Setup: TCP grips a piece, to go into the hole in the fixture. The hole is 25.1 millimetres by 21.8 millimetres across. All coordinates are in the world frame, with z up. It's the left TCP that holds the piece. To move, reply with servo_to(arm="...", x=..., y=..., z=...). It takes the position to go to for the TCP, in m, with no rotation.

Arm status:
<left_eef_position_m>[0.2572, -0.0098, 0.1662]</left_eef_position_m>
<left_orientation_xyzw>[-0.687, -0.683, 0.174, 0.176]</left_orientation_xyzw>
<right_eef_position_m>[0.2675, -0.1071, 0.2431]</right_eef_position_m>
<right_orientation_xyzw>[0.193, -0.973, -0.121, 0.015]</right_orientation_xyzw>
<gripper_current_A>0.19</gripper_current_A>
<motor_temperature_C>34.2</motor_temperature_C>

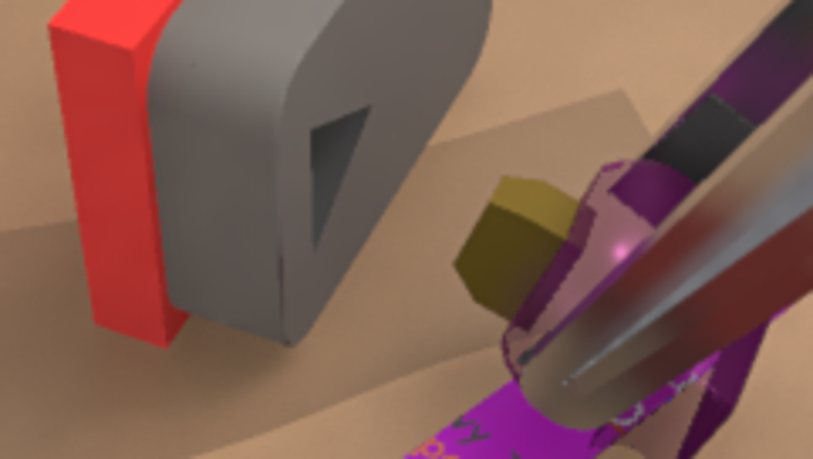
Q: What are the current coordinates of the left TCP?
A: [0.2572, -0.0098, 0.1662]
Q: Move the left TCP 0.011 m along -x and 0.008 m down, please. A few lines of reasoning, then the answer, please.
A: Now at [0.2572, -0.0098, 0.1662]
Move by [-0.0110, 0.0000, -0.0080]
x: 0.2572 - 0.0110 = 0.2462
y: -0.0098 + 0.0000 = -0.0098
z: 0.1662 - 0.0080 = 0.1582
=> servo_to(arm="left", x=0.2462, y=-0.0098, z=0.1582)
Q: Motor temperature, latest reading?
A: 34.2 C
